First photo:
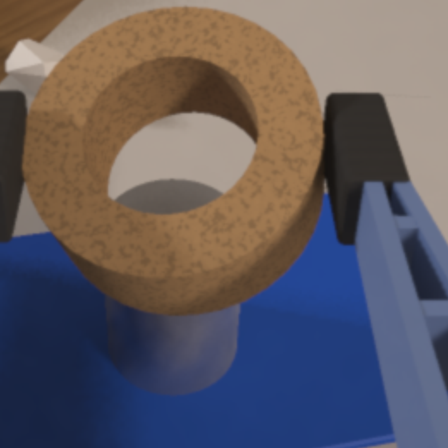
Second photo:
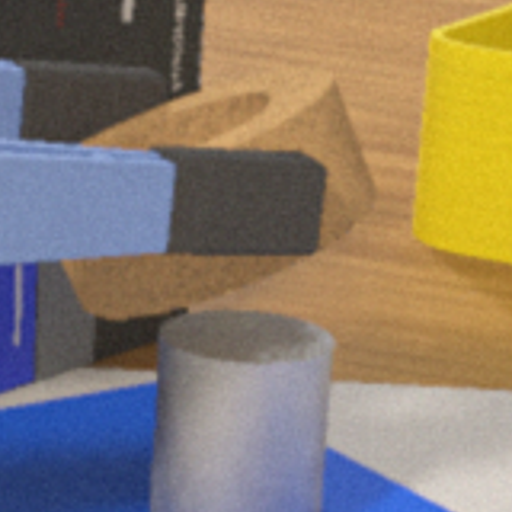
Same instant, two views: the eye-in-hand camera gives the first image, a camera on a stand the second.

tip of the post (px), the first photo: (173, 226)
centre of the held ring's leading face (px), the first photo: (186, 182)
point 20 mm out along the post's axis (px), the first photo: (173, 139)
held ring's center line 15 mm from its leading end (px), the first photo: (172, 141)
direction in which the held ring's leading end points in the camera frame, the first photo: [0.15, 0.47, 0.87]
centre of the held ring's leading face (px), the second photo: (230, 246)
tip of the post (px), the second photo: (247, 335)
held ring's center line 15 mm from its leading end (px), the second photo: (190, 149)
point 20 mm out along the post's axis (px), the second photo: (255, 203)
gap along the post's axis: 14.5 mm
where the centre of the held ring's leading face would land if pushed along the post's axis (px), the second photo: (224, 342)
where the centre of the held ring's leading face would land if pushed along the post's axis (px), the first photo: (185, 245)

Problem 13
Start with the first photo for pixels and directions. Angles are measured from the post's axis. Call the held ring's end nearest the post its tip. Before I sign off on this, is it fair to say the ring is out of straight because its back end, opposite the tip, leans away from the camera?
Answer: No

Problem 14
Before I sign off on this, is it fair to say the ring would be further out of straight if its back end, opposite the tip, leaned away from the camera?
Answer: No

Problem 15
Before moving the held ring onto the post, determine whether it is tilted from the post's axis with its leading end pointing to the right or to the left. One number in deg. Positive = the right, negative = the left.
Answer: +8.8

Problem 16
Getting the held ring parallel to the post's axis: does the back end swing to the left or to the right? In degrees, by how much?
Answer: right, 8.8 degrees

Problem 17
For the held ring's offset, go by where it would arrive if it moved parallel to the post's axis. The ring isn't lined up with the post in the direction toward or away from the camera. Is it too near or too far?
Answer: Too near

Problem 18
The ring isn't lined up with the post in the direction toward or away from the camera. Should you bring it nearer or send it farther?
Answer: Farther

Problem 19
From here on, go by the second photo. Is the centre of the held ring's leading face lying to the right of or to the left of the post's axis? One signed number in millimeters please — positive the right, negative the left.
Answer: -3.2
